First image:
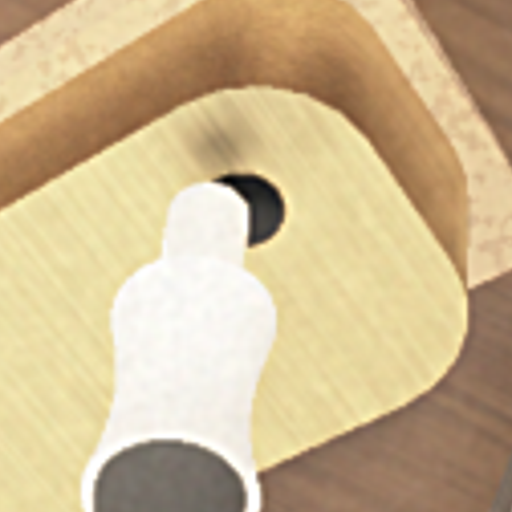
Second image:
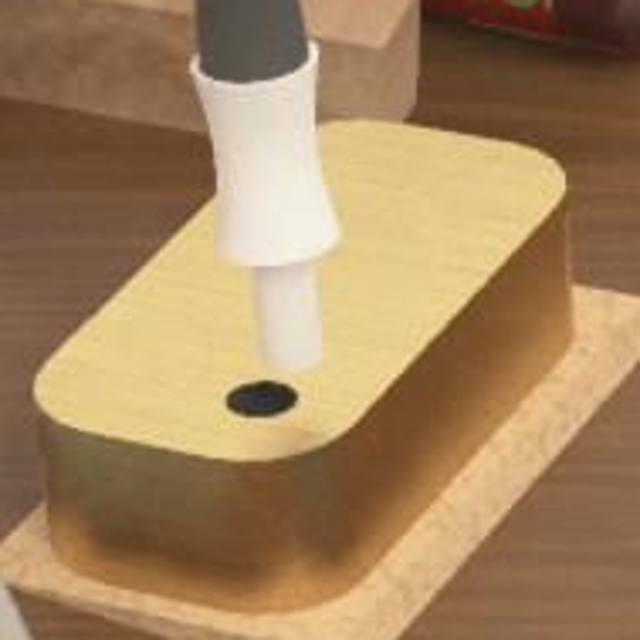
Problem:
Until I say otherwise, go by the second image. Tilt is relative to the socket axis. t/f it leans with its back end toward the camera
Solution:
false
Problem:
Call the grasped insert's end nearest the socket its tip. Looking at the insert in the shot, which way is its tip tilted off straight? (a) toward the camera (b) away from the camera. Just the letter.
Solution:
a
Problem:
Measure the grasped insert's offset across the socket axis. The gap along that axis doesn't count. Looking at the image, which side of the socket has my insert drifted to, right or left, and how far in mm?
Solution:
Right, 3 mm
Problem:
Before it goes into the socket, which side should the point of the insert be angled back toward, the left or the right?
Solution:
It should be angled back toward the left.
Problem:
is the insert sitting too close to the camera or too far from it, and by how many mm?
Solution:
too close to the camera, 1 mm
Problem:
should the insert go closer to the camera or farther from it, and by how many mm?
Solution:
farther from the camera, 1 mm
